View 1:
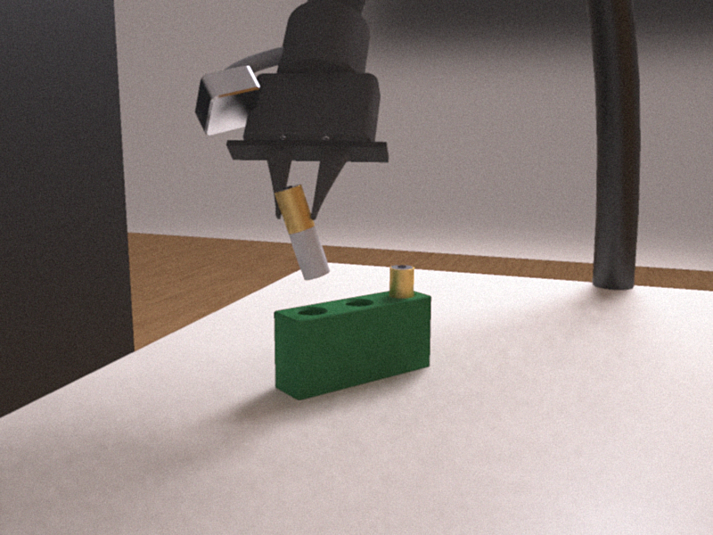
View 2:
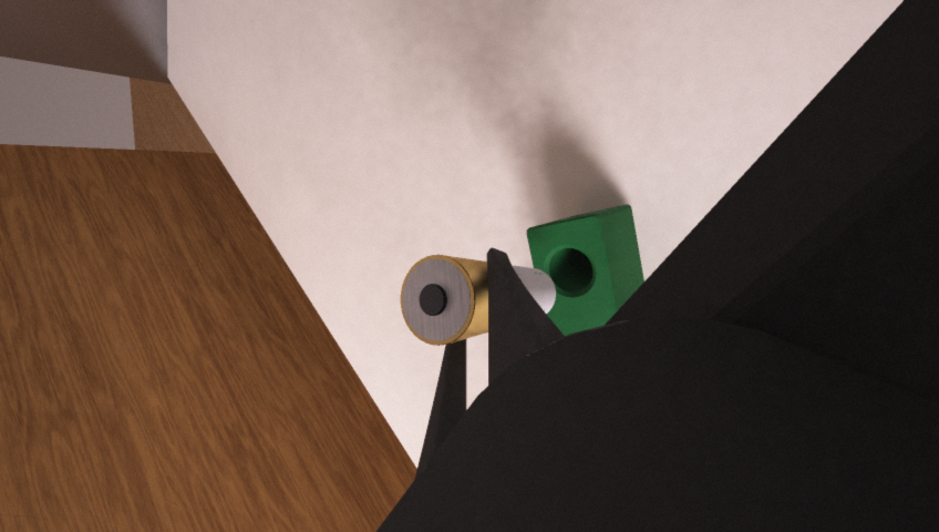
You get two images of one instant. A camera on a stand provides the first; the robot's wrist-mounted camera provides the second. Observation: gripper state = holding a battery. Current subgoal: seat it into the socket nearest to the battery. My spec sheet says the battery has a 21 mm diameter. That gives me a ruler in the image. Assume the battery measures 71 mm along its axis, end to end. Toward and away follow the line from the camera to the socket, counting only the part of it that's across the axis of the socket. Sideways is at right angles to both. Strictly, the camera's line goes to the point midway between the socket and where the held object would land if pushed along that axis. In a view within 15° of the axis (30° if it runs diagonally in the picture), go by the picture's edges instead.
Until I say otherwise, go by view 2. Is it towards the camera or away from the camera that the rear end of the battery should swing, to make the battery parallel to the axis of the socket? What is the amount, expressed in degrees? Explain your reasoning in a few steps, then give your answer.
Leading end at (531, 293)
50 mm back along its center line: (475, 297)
If it were straight, that would be at (454, 339)
The difference has a component of 33.6 px towards the camera
At about 2.46 px/mm, that's 33.6 / 2.46 = 13.7 mm
Its rear end leans asin(13.7 / 50) = 16° that way, so its leading end points away from the camera
Final answer: away, 16 degrees
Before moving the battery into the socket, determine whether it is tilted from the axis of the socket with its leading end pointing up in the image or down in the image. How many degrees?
down, 8 degrees
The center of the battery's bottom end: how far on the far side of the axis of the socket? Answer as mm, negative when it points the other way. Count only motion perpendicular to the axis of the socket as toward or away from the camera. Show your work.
View 2: leading end at (531, 293), socket at (568, 271)
View 1: leading end at (317, 275), socket at (311, 311)
Let g be the gap along the axis, d the offset away from view 2's camera, and s the offset downward in view 2
s ≈ -0.4 mm
In view 2 it looks 17.7 mm out along the axis: 0.43 g + 0.9 d = 17.7
In view 1 it looks 26.6 mm out along the axis: 0.97 g - 0.14 d + 0.22 s = 26.6
Solving: g = 28.4 mm, d = 6.1 mm
Final answer: +6.1
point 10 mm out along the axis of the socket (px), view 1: (311, 298)
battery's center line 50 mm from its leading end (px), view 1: (296, 213)
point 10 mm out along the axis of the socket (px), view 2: (560, 276)
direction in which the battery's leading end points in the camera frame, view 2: [0.46, 0.05, 0.88]
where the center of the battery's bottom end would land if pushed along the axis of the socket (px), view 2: (558, 276)
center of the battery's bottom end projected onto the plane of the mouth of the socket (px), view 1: (317, 312)
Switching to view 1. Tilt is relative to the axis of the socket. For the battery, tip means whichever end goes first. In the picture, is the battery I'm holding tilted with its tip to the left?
No
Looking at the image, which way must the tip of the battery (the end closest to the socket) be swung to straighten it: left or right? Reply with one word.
left
